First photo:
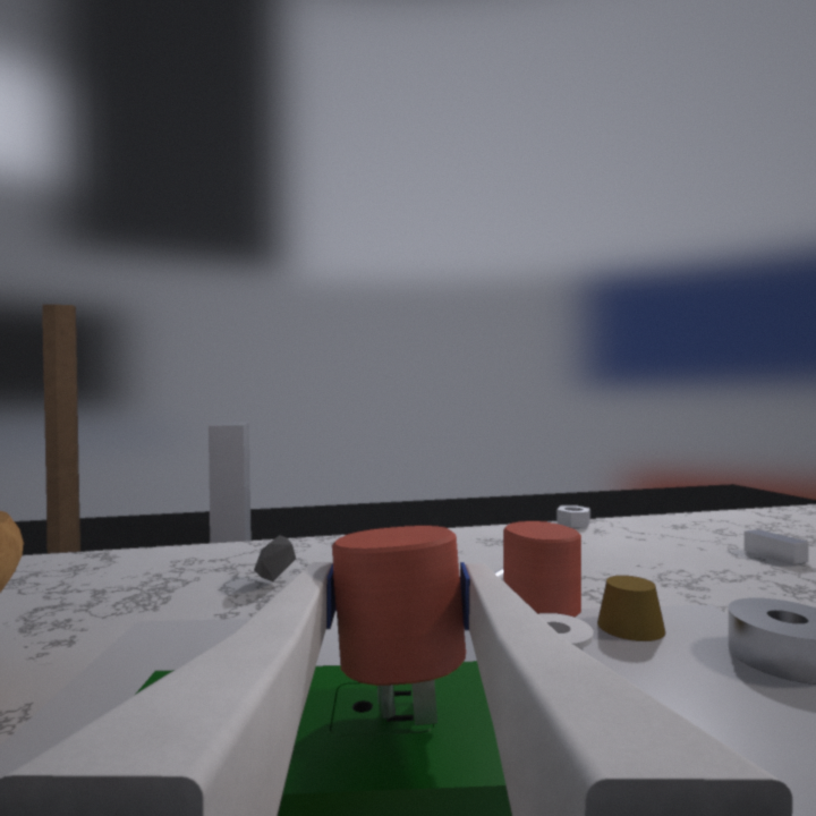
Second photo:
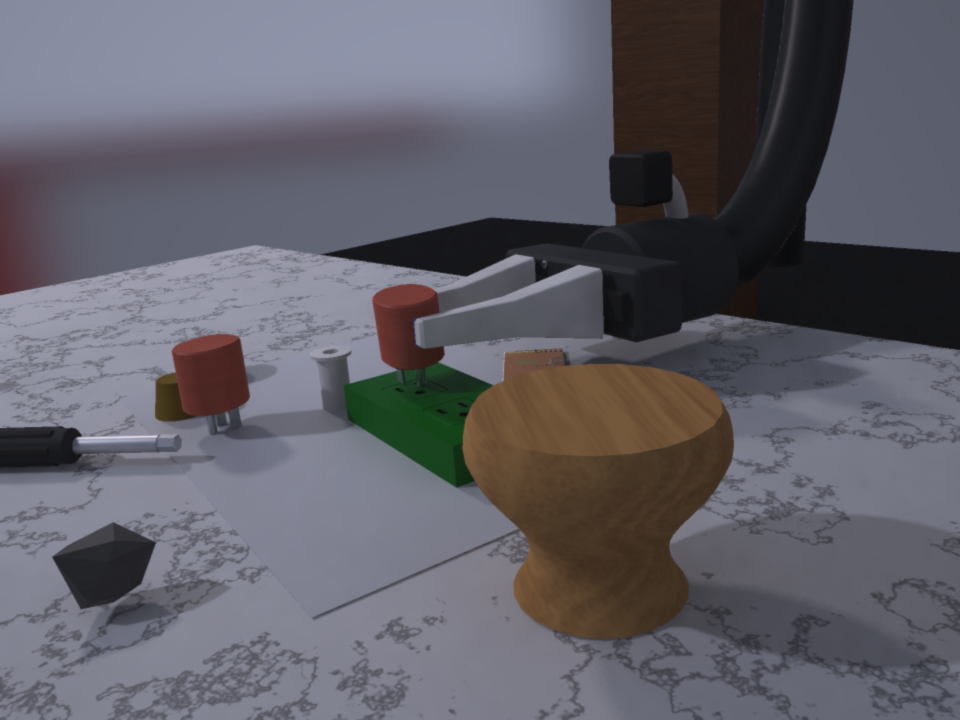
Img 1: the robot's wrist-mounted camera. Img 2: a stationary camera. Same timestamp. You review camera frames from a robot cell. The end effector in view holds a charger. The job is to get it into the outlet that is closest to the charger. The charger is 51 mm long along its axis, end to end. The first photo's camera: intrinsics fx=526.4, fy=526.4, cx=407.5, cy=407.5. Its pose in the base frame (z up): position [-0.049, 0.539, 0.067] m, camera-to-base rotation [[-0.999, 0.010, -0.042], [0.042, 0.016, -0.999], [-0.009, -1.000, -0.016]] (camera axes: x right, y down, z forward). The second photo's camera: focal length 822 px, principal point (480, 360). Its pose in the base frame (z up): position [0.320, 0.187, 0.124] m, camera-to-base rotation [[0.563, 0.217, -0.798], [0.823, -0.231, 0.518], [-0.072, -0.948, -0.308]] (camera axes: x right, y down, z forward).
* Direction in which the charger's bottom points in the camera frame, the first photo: [0.08, 1.00, -0.06]
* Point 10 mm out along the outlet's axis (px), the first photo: (381, 672)

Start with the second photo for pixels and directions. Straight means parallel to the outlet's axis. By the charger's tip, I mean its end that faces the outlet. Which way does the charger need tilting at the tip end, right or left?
Left

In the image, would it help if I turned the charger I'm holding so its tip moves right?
No
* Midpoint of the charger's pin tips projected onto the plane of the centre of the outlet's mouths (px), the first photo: (407, 716)

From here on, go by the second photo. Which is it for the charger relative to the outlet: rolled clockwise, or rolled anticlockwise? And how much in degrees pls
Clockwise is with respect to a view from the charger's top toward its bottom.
2° clockwise

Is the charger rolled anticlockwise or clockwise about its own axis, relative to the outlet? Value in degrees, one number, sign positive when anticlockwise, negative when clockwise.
-2
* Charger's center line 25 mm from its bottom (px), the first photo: (400, 625)
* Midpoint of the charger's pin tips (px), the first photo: (407, 713)
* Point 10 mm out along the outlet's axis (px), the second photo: (412, 371)

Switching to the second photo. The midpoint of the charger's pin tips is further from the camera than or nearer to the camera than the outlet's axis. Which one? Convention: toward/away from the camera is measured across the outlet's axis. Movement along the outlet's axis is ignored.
Further

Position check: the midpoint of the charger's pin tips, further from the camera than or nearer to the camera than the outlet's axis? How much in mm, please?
9.2 mm further
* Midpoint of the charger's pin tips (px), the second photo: (416, 382)
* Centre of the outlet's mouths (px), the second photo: (414, 389)
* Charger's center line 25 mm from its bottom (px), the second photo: (410, 340)

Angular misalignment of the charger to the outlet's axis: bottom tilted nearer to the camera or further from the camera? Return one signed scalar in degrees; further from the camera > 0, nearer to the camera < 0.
6
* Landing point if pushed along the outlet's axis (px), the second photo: (416, 383)
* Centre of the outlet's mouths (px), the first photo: (382, 705)

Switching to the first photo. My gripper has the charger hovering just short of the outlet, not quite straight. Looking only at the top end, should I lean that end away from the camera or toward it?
Toward the camera.
